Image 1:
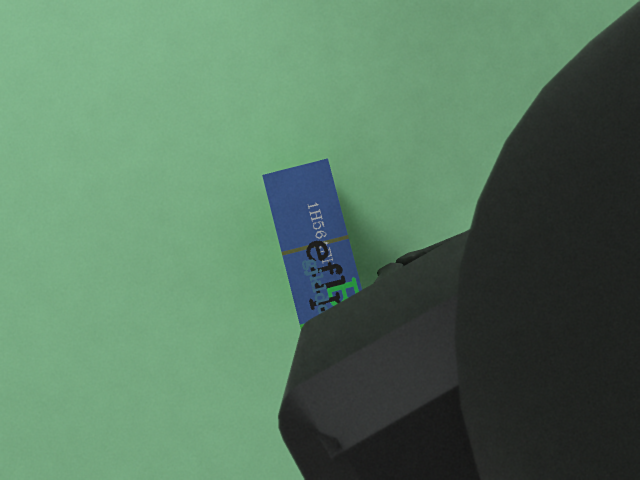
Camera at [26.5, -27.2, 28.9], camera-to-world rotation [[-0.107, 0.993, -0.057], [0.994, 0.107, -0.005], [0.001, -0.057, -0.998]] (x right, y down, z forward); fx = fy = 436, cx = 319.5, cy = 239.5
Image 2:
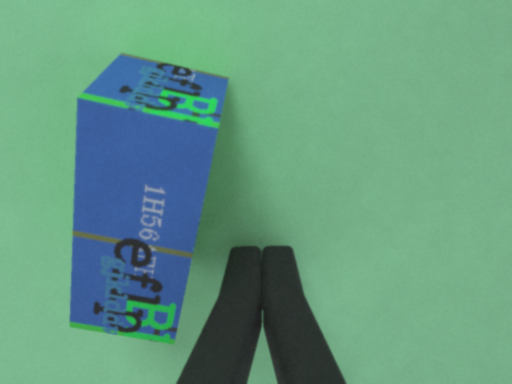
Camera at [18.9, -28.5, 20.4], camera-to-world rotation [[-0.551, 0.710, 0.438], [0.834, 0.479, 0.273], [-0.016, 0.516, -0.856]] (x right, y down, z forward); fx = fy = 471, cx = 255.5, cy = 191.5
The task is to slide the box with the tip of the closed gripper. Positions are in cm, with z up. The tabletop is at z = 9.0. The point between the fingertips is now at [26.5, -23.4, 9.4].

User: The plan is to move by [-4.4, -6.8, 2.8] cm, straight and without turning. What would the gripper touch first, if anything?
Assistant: The box

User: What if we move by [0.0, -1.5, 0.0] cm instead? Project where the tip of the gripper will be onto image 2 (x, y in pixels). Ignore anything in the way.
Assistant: [218, 243]

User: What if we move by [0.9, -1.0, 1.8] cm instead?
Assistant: [212, 314]

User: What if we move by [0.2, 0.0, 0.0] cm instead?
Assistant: [259, 270]

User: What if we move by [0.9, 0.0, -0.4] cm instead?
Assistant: [246, 276]
